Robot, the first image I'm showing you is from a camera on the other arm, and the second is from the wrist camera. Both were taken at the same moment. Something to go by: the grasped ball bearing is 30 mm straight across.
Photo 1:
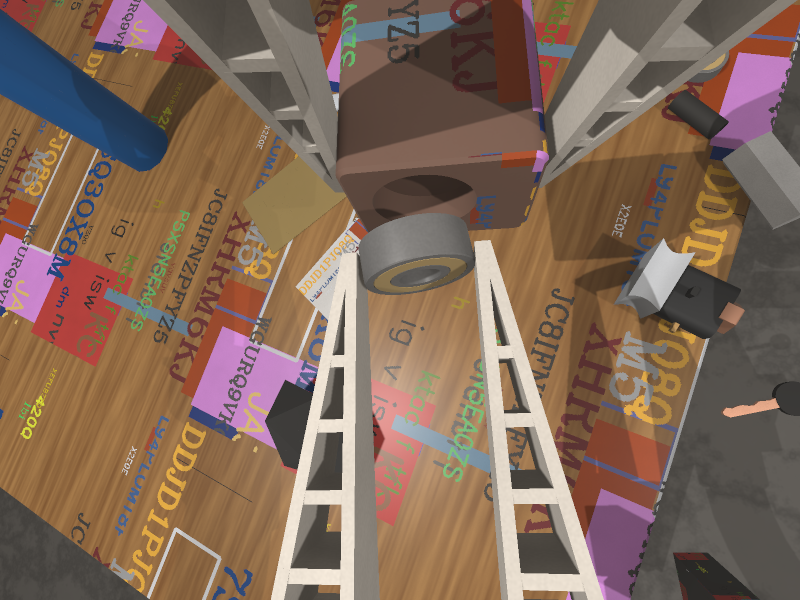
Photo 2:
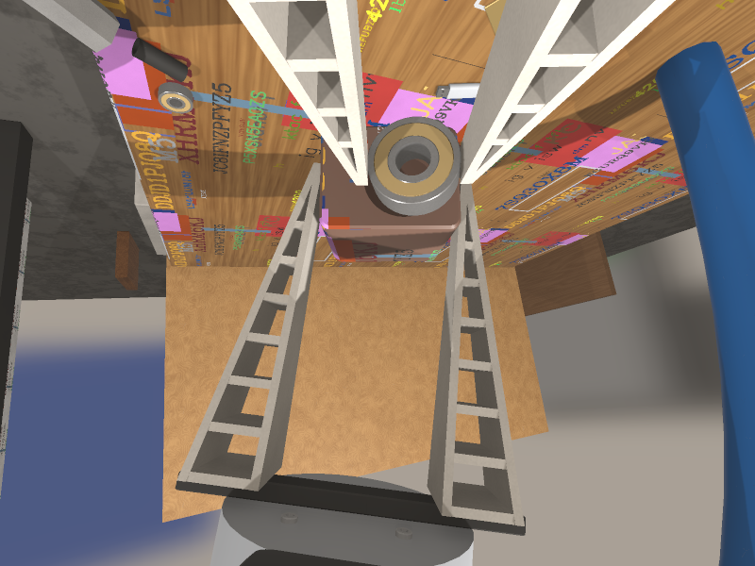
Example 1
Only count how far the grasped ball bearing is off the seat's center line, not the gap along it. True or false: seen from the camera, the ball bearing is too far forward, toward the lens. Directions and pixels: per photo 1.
True
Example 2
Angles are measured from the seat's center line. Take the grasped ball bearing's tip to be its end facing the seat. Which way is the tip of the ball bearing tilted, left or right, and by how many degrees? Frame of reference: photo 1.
Left, 11 degrees
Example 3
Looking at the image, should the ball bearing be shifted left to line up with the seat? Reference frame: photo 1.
No
